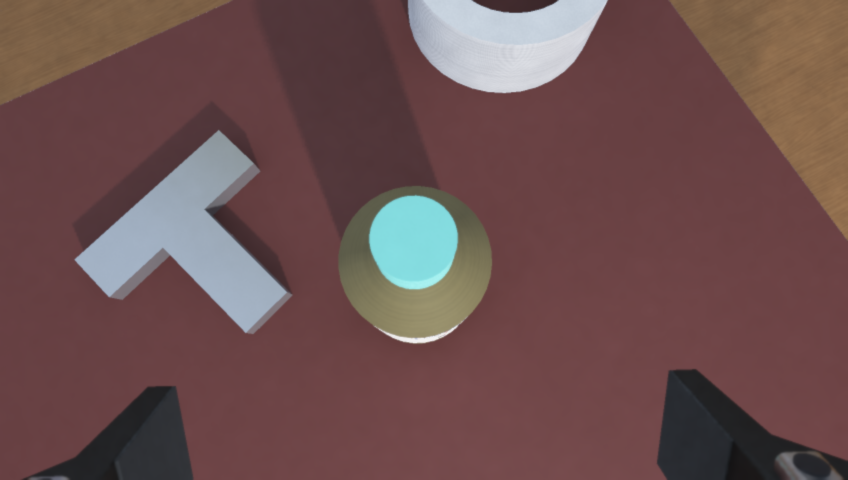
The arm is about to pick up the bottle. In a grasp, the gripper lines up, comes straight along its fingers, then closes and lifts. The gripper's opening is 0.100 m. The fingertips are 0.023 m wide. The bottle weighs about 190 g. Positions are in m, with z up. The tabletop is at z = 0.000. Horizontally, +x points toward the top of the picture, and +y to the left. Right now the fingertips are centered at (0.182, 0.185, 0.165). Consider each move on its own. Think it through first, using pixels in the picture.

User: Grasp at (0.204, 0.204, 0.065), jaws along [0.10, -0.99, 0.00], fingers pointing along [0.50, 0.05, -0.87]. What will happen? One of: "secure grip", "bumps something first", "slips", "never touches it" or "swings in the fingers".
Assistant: Open fingertips: (254, 351) and (499, 326)
Their height above the table: 0.065 m
Way in: clear.
The fingers overlap it by 0.018 m from their tips.
They meet a corner or a slope.
That's too steep for friction to hold.
Answer: slips

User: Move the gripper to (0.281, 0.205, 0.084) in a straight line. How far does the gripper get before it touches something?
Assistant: Path of the gripper's tip: (424, 425) to (375, 144)
Height above the table: 0.165 m to 0.084 m
Nothing is in the way.
Answer: All the way

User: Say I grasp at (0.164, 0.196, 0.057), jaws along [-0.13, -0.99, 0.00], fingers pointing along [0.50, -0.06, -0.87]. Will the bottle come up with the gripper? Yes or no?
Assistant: Open fingertips: (275, 423) and (519, 457)
Their height above the table: 0.057 m
Way in: clear.
Between the pads: nothing. They close 0.036 m to the side of it.
Answer: No

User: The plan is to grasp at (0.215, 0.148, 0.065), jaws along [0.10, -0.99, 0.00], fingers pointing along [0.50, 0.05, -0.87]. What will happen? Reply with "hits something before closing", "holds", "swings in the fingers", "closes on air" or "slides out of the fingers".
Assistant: Open fingertips: (394, 324) and (635, 299)
Their height above the table: 0.065 m
Way in: a finger hits the bottle at (390, 320).
Answer: hits something before closing

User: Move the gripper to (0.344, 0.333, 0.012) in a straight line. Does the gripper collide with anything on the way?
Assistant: Path of the gripper's tip: (424, 425) to (162, 91)
Height above the table: 0.165 m to 0.012 m
After 0.076 m, a finger hits the bottle at (450, 261).
Answer: Yes

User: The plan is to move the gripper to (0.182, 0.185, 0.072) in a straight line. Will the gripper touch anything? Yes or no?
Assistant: Path of the gripper's tip: (424, 425) to (423, 395)
Height above the table: 0.165 m to 0.072 m
Nothing is in the way.
Answer: No
